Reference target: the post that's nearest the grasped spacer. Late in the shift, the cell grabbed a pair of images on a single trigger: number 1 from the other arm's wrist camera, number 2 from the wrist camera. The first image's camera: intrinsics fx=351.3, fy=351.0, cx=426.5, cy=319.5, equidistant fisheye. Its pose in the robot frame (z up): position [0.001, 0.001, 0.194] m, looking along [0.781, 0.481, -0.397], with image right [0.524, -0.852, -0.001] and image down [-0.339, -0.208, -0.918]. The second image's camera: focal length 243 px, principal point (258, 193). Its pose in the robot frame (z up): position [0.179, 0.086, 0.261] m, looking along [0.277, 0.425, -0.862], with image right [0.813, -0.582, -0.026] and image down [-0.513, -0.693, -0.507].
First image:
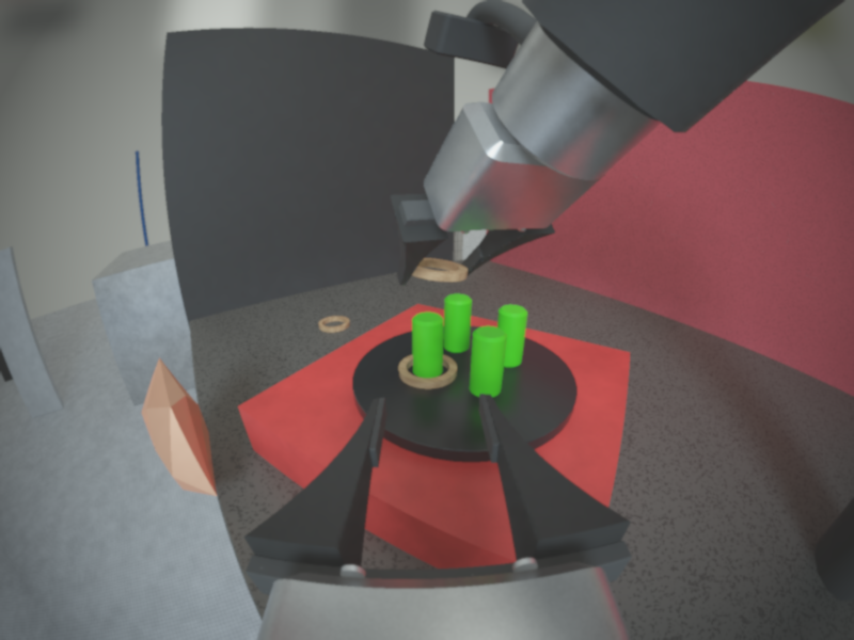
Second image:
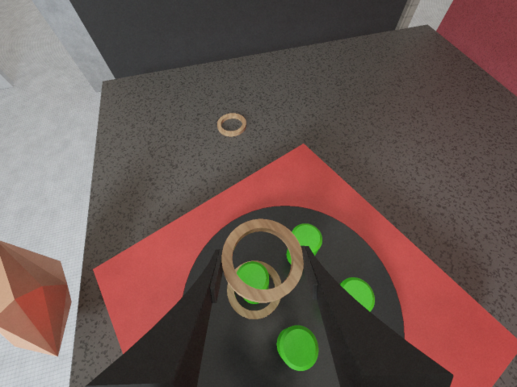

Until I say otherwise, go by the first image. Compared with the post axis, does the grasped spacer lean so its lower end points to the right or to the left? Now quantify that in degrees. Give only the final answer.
Left, 7 deg
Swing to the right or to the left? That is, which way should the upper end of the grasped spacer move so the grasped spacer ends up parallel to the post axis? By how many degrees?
Left, 7 deg
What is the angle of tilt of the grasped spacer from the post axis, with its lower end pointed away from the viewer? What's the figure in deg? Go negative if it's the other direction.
-2
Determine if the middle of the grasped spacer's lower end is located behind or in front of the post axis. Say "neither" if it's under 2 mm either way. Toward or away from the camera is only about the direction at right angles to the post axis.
Behind
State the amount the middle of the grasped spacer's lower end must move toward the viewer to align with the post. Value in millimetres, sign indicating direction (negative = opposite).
5.8
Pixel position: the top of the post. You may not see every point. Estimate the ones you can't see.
(427, 316)
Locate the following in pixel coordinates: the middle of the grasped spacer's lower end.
(435, 272)
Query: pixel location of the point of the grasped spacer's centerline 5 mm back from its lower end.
(436, 265)
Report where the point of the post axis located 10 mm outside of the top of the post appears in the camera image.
(427, 303)
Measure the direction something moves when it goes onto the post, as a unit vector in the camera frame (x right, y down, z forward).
[0.00, 0.92, 0.40]
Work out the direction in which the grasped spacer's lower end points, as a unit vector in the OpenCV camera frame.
[-0.12, 0.93, 0.36]
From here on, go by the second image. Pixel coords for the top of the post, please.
(252, 277)
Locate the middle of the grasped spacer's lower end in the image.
(262, 259)
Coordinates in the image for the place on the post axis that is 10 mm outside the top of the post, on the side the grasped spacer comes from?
(251, 274)
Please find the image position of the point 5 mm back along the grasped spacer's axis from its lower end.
(263, 257)
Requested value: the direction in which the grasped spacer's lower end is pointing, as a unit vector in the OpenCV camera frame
[-0.10, 0.49, 0.86]
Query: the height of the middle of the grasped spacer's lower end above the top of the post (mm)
29.8 mm
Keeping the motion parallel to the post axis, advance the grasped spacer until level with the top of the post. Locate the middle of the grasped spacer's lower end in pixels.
(262, 272)
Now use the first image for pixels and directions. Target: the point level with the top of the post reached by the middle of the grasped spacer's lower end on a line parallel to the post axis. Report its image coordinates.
(434, 313)
